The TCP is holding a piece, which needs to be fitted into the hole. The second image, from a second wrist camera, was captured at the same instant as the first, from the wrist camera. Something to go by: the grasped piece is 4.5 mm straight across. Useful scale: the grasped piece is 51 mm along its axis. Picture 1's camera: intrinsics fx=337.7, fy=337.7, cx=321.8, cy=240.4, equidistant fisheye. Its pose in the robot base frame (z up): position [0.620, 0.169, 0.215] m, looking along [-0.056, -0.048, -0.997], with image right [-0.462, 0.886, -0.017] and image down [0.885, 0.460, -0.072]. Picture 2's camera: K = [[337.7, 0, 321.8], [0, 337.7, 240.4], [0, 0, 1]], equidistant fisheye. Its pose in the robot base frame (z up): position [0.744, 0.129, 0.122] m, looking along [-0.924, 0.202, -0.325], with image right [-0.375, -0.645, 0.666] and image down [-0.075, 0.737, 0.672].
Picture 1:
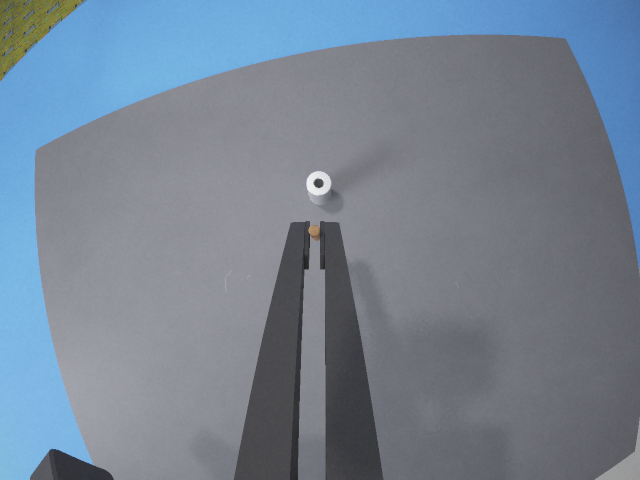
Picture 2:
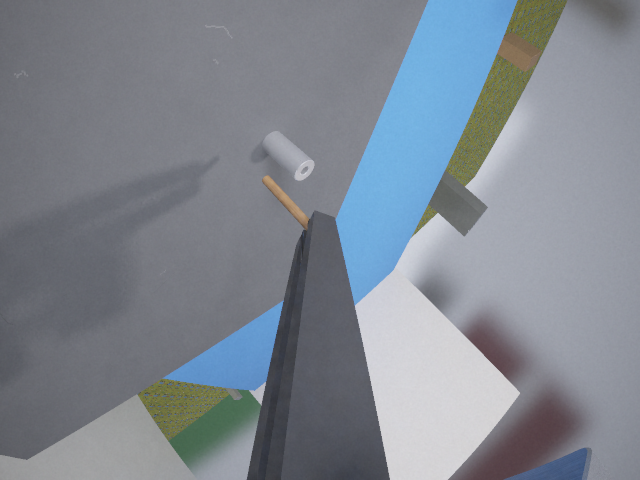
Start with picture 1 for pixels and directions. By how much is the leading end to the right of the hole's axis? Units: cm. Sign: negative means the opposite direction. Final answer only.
-0.12

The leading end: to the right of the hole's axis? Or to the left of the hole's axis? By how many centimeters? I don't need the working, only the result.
0.12 cm left

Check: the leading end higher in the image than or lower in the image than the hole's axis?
Lower

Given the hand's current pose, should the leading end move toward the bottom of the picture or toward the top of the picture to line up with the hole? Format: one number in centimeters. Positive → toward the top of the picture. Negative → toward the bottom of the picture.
3.05

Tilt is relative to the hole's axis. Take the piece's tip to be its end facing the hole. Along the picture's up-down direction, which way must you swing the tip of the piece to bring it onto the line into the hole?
Downward

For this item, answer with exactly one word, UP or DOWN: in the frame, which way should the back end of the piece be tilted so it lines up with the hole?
UP
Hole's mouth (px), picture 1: (318, 182)
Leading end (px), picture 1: (316, 236)
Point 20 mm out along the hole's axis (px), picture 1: (317, 173)
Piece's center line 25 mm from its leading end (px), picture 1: (315, 234)
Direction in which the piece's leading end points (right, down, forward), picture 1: [0.00, 0.04, 1.00]
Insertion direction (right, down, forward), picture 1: [0.02, 0.07, 1.00]
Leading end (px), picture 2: (265, 178)
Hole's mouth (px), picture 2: (305, 170)
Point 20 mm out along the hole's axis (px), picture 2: (329, 193)
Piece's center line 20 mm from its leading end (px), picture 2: (290, 205)
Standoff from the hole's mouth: 0.14 cm
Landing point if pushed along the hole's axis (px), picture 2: (263, 177)
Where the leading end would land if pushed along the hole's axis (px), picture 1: (316, 237)
